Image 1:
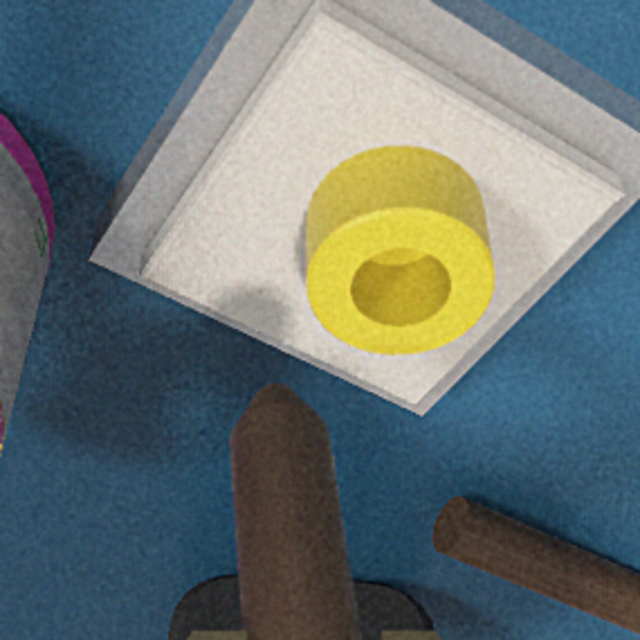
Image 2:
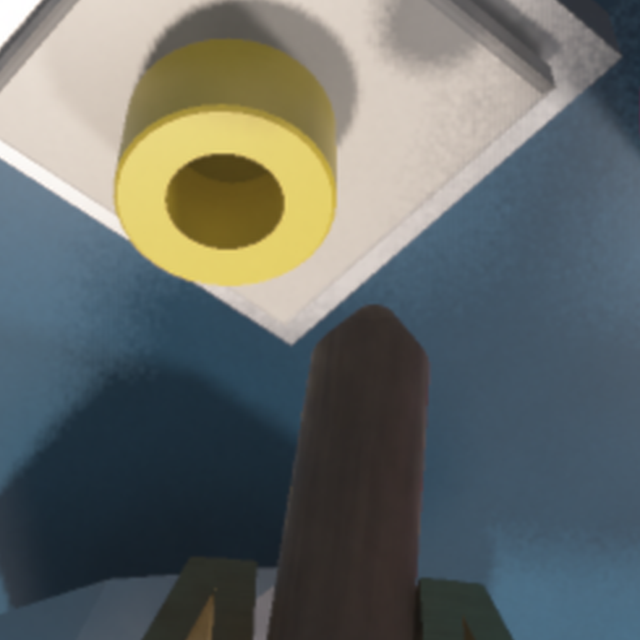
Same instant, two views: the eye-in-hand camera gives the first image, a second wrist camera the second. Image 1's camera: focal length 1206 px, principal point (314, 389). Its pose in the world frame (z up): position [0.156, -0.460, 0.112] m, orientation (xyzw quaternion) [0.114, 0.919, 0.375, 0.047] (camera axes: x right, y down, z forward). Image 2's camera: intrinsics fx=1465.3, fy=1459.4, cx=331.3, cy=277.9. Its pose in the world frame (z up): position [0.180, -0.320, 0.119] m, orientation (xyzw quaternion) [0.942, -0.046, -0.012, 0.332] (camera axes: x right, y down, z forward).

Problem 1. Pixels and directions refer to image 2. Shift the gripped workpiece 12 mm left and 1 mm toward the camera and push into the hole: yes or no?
No. Swing the gripped workpiece's tail end 5.8 deg right, pivoting on its tip. Then make that move, and guide it straight in.
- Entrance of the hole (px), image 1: (400, 288)
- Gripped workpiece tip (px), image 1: (274, 397)
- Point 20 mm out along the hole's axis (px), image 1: (413, 443)
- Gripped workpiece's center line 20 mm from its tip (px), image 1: (295, 583)
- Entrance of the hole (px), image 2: (225, 202)
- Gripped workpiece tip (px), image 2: (375, 321)
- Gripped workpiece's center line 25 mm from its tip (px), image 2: (346, 585)
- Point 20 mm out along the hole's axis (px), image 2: (210, 370)
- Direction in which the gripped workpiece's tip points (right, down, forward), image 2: [0.09, -0.61, 0.79]
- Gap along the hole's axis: 14 mm
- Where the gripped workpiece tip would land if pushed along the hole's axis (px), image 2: (369, 211)
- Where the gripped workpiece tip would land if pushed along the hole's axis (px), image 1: (278, 295)
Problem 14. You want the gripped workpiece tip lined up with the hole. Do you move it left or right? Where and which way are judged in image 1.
Right
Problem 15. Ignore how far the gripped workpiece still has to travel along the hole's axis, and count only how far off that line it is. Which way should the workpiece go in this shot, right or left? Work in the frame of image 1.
It should go right.
